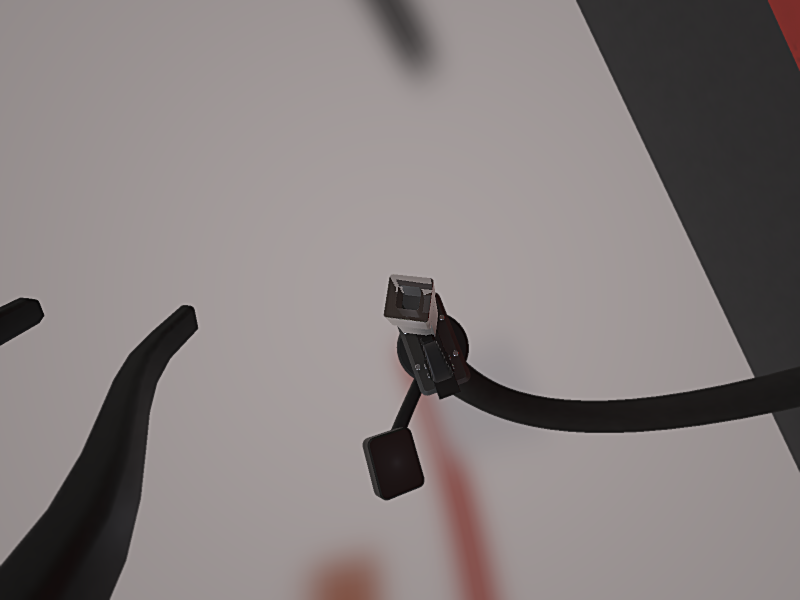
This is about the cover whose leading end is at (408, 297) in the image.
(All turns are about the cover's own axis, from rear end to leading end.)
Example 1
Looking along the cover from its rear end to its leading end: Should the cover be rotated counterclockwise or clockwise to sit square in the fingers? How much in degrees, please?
Clockwise, 28°
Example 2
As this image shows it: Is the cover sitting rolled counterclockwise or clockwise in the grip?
Clockwise
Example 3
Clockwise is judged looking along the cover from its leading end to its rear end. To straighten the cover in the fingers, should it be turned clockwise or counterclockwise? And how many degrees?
Counterclockwise, 28°
